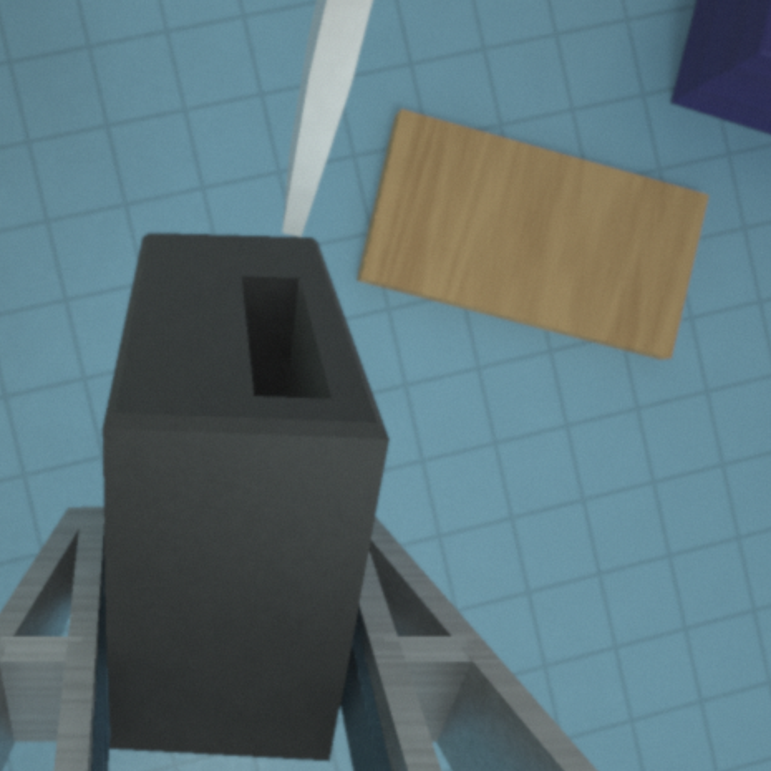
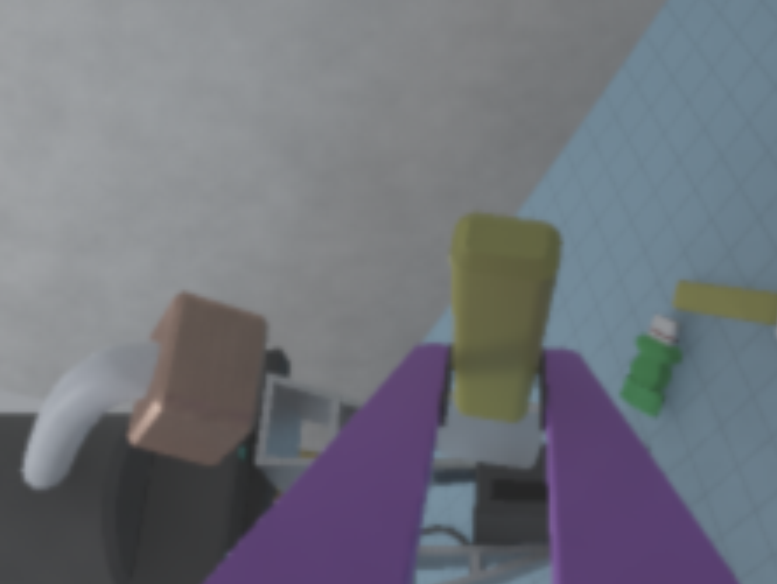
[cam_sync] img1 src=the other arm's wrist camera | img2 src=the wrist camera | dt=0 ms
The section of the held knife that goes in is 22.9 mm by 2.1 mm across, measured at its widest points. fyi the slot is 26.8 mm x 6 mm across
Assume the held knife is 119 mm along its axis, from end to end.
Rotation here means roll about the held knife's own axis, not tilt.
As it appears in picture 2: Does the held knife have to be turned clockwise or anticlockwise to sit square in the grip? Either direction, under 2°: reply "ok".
Anticlockwise

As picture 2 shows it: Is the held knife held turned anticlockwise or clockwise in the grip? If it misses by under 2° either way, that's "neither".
Clockwise
